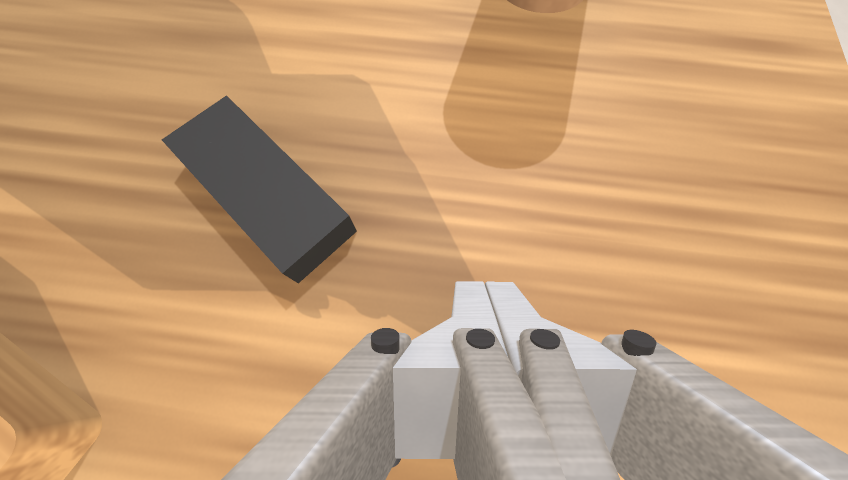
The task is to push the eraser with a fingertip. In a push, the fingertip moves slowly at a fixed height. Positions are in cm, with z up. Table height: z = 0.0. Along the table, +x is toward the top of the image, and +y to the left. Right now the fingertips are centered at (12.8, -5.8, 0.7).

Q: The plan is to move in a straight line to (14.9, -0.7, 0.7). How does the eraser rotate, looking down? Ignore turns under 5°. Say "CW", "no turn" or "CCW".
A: CW

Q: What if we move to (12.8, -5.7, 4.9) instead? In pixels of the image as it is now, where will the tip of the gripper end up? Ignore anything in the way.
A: (538, 279)

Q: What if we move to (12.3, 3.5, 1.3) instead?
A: (53, 337)

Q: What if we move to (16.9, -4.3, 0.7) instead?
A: (420, 166)

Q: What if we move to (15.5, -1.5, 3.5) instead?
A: (268, 150)
